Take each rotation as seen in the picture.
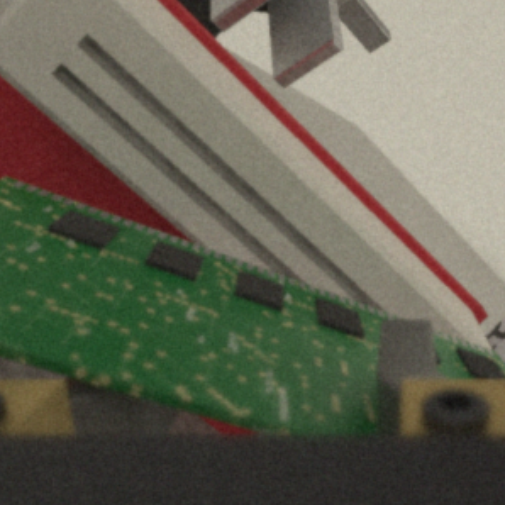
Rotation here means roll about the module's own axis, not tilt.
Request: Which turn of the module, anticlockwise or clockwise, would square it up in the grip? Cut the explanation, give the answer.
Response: anticlockwise
